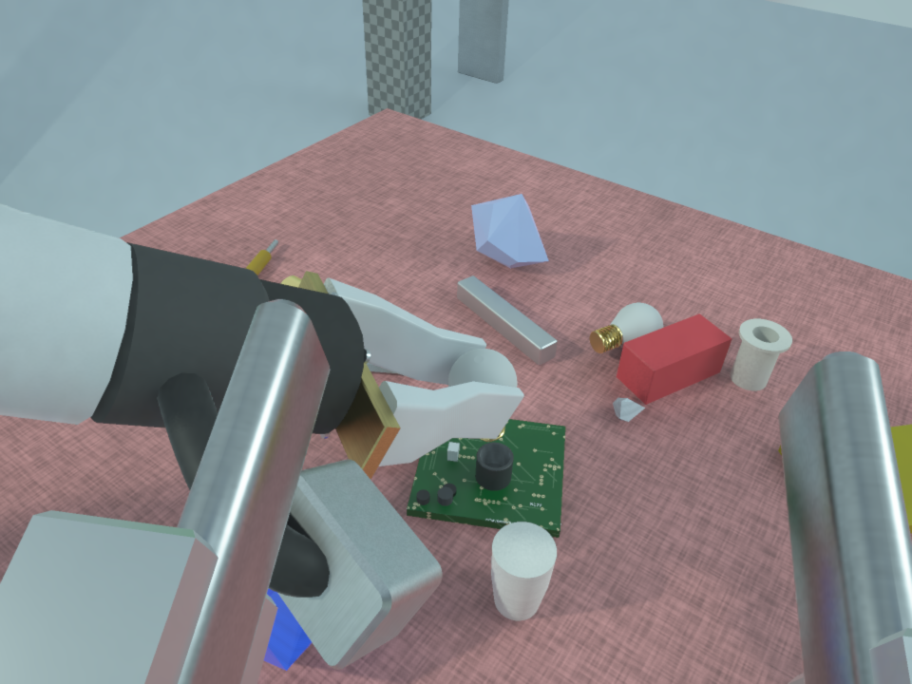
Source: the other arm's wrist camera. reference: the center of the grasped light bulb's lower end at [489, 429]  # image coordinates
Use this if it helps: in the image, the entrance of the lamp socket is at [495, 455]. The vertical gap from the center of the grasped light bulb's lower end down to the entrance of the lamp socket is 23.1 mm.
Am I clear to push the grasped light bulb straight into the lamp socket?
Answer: Not yet. Swing the grasped light bulb's top 9 degrees right and 5 degrees away from the camera, pivoting on its bottom. Shift the grasped light bulb 3 mm right and 5 mm away from the camera. Then guide it straight in.
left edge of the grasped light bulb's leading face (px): [474, 429]
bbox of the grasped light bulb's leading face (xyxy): [474, 417, 505, 441]
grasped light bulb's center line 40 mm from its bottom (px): [480, 368]
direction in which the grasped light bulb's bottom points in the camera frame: [0.13, 0.71, 0.69]
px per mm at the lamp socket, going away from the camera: 1.6
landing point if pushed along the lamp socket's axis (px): [487, 463]
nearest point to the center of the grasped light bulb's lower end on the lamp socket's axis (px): [498, 421]
